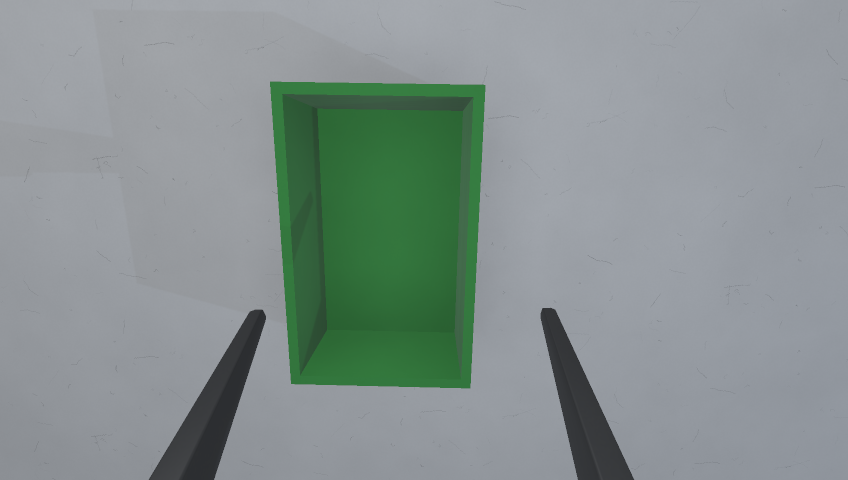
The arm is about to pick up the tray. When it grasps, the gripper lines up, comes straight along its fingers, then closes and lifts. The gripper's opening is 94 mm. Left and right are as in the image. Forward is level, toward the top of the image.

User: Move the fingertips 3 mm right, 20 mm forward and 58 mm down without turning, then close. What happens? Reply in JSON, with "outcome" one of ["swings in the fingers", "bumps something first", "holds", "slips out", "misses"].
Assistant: {"outcome": "bumps something first"}
